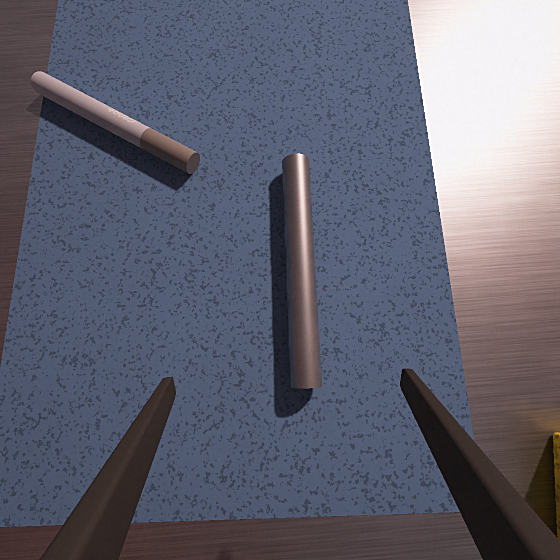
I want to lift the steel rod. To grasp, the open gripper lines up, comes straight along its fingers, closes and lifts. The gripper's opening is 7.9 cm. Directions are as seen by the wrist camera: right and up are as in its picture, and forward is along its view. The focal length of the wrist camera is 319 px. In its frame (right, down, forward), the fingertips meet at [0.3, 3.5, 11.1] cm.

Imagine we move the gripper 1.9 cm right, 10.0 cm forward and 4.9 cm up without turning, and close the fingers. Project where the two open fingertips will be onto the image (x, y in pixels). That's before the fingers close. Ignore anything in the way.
[253, 261] and [372, 257]

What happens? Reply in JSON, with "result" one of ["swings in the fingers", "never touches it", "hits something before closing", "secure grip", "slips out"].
{"result": "secure grip"}

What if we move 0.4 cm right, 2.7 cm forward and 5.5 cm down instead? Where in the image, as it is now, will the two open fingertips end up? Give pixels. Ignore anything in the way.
[203, 493] and [386, 485]

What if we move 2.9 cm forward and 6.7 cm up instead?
[196, 211] and [375, 205]

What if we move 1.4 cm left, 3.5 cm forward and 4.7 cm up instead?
[170, 257] and [342, 251]

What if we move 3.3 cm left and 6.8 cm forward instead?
[155, 345] and [295, 340]
